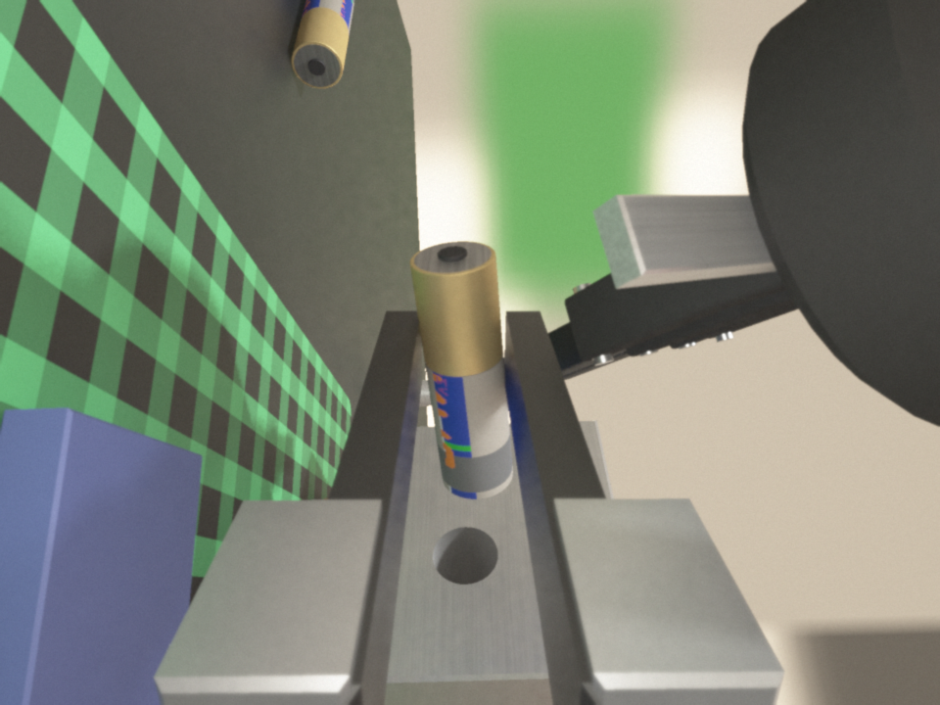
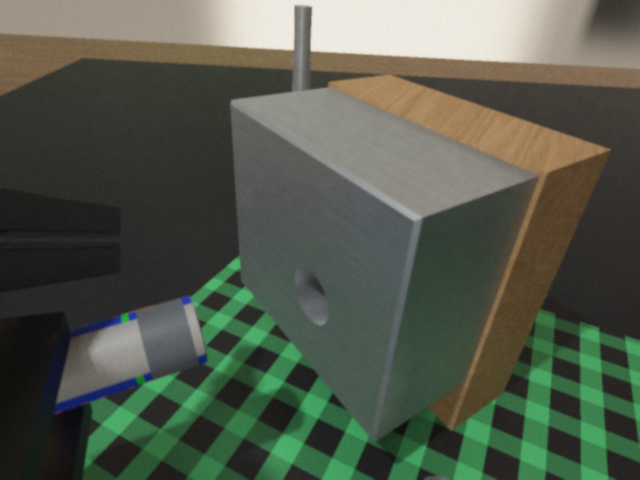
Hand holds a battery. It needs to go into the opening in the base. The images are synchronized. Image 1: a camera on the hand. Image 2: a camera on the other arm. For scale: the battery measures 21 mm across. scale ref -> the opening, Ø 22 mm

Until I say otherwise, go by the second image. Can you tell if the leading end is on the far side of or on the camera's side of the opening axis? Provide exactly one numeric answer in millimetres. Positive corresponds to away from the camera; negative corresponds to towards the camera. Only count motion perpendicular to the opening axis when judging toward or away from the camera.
-4

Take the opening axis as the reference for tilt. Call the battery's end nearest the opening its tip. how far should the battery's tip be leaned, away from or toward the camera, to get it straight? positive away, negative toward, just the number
+9°

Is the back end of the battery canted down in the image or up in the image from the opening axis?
up

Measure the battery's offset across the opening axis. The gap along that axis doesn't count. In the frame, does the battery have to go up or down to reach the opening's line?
It has to go down in the frame.

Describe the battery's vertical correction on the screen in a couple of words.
Move it down

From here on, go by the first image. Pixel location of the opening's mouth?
(465, 554)

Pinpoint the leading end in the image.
(477, 475)

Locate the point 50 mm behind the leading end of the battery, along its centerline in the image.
(460, 328)

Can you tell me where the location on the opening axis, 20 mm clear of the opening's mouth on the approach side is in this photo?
(462, 519)

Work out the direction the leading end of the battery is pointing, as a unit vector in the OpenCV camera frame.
[0.09, 0.85, 0.51]

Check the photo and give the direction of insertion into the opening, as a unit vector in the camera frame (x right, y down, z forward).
[0.04, 0.76, 0.65]

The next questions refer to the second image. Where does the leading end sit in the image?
(199, 328)

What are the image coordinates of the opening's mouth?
(310, 296)

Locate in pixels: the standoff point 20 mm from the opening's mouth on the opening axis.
(261, 316)

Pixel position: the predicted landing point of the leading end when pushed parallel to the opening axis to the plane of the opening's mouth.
(310, 284)

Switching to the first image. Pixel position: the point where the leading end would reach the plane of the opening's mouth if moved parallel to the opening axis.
(481, 553)
